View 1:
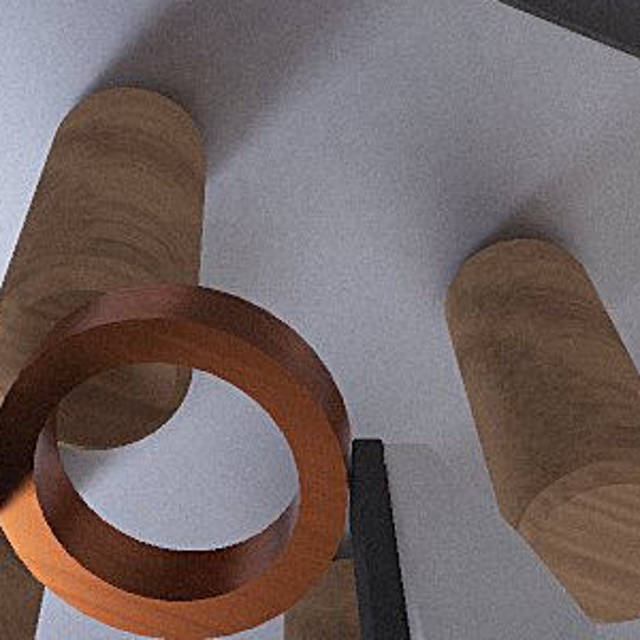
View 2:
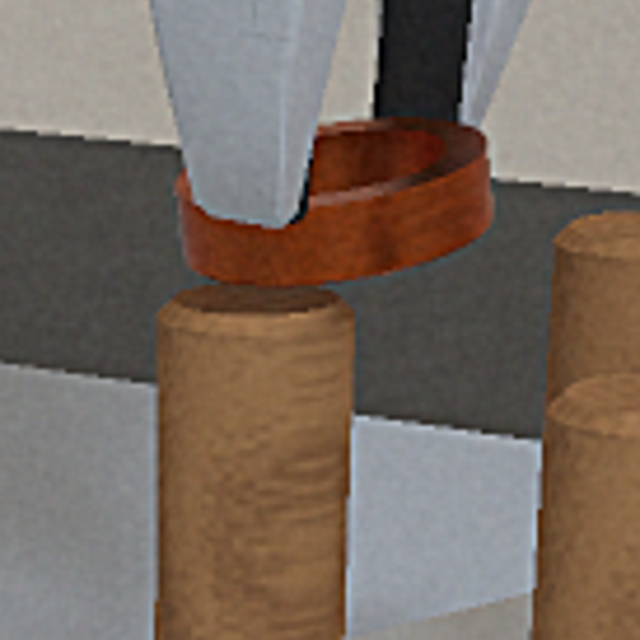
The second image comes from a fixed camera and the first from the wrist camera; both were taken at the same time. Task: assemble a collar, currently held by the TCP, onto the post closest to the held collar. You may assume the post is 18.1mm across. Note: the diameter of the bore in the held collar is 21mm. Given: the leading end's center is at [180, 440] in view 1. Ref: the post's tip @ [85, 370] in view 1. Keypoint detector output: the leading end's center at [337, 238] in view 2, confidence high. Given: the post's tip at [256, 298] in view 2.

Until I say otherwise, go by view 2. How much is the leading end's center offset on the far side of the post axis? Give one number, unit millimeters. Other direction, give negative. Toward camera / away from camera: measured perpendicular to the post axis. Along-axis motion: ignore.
5.4
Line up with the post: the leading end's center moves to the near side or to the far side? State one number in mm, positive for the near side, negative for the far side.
5.4
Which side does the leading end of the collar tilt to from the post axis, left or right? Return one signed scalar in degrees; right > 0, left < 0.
7.2
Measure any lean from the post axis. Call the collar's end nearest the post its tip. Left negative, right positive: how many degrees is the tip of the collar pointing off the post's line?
7.2°
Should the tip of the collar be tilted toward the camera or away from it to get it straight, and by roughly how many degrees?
Toward the camera, 4.7°
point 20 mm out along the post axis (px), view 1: [54, 521]
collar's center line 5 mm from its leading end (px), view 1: [169, 472]
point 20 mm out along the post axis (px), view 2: [261, 65]
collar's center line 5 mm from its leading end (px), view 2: [332, 183]
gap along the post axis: 4.2 mm
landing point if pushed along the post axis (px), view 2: [336, 285]
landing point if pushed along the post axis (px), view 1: [182, 411]
